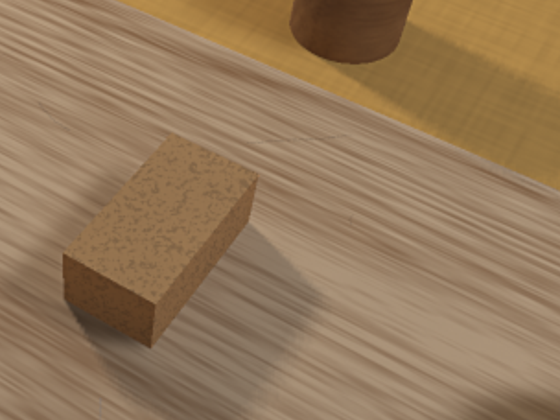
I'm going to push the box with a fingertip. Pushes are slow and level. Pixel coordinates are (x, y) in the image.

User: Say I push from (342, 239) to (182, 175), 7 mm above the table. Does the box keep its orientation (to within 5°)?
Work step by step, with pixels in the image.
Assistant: In the image, it goes mostly left.
The center of mass is at (161, 236). Projected to the push's height, it's at (160, 246).
The push's line passes above the center of mass.
Pushing left, above the center of mass, turns it counterclockwise.
Answer: No
